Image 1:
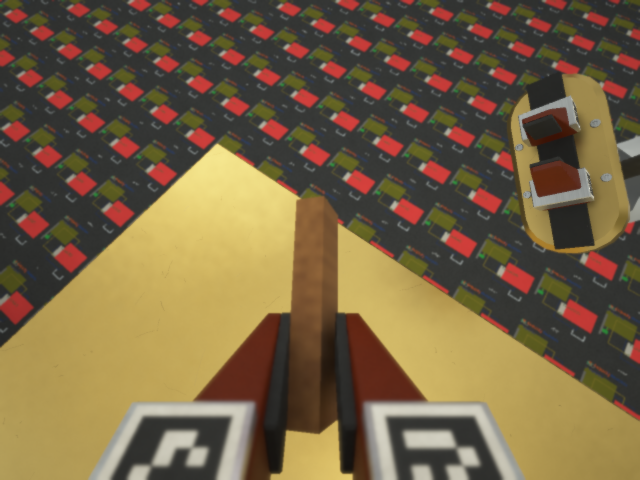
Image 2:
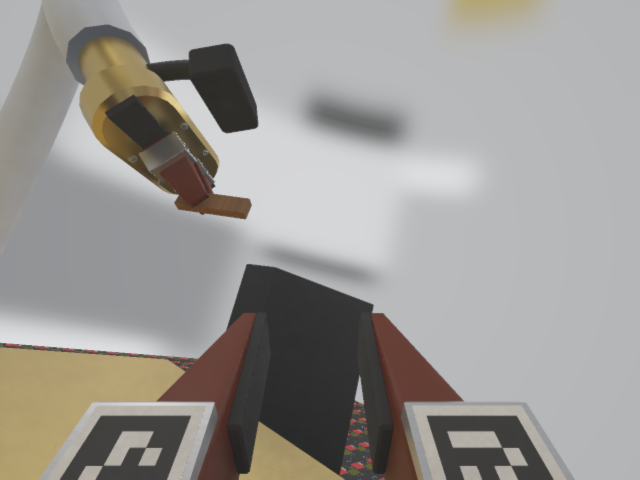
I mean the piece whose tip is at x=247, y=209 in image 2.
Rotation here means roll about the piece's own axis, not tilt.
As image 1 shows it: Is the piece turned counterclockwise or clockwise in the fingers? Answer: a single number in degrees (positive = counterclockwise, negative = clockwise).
19
